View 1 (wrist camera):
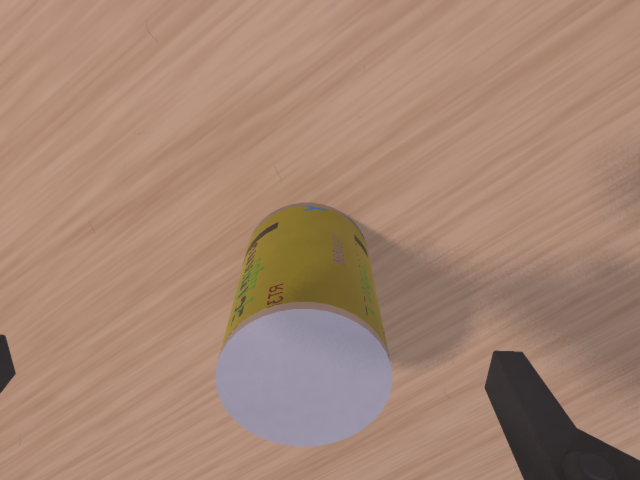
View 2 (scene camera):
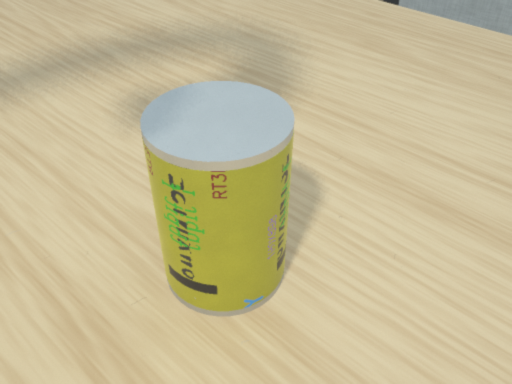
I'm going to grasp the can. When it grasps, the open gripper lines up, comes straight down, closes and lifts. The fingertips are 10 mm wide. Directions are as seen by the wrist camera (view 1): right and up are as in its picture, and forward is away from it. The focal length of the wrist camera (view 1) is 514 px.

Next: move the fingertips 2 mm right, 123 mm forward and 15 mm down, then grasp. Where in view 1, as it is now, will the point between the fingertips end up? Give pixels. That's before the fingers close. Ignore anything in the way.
(293, 331)

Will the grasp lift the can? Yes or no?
Yes

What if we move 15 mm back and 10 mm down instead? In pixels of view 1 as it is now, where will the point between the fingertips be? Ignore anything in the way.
(242, 436)

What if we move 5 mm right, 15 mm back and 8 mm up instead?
(272, 340)

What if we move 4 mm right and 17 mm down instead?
(273, 442)

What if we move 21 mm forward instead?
(263, 343)

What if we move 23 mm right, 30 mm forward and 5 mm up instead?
(353, 317)

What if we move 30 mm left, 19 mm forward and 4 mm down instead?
(142, 361)

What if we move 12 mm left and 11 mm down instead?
(194, 414)
